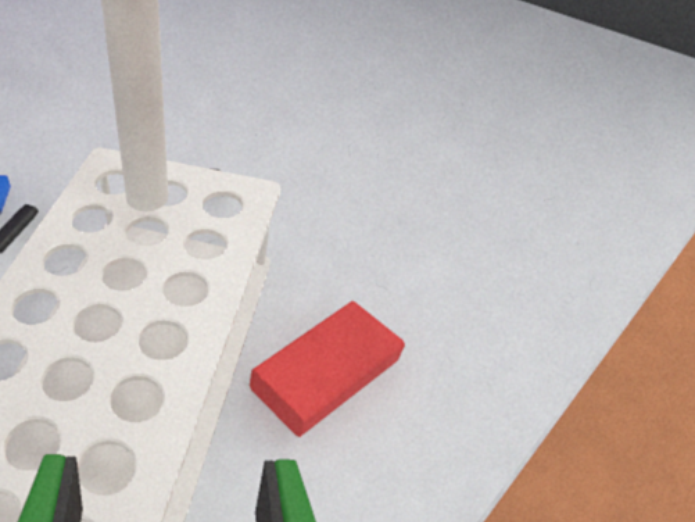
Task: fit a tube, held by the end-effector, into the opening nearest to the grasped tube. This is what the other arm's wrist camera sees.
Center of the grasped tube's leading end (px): (147, 198)
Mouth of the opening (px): (146, 229)
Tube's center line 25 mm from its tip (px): (143, 153)
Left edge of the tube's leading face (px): (128, 200)
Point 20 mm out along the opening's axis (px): (143, 197)
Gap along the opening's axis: 18 mm
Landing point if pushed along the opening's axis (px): (149, 227)
